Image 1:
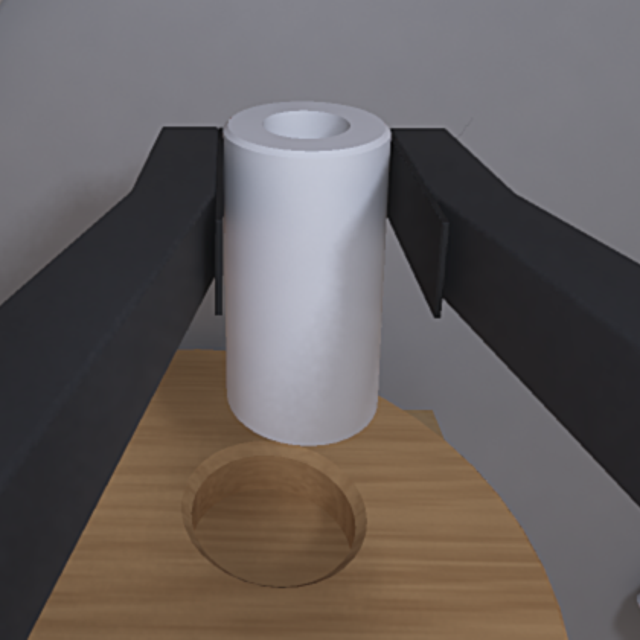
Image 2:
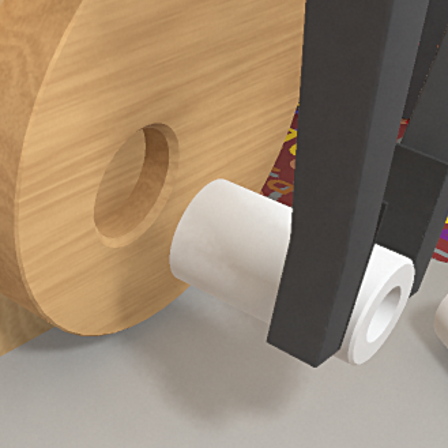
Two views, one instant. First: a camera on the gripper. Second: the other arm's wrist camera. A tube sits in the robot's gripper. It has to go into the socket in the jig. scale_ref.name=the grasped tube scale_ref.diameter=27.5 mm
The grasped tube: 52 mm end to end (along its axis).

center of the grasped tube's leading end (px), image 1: (301, 392)
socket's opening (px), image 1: (273, 506)
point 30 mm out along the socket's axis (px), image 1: (280, 371)
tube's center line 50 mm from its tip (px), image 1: (305, 135)
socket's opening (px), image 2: (137, 187)
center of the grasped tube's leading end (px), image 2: (202, 230)
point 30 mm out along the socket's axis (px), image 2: (226, 231)
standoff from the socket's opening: 25.4 mm
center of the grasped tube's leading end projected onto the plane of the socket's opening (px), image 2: (127, 192)
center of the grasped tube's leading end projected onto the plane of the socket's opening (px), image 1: (294, 505)
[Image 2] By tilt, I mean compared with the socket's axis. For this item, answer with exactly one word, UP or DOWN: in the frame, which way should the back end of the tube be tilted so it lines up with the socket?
DOWN
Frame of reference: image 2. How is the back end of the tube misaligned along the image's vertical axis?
Tilted up
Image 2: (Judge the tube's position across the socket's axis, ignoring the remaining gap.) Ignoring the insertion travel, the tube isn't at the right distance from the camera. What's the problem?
It's too close to the camera.
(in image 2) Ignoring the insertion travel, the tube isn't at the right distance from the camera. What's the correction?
Move it farther from the camera.
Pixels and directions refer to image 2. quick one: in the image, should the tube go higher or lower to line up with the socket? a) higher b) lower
a
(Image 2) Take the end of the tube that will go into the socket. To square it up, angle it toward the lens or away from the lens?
Away from the lens
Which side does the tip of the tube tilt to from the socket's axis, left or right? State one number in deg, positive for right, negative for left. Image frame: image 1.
+2
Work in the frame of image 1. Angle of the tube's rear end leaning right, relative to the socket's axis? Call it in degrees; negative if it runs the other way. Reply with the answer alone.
-2
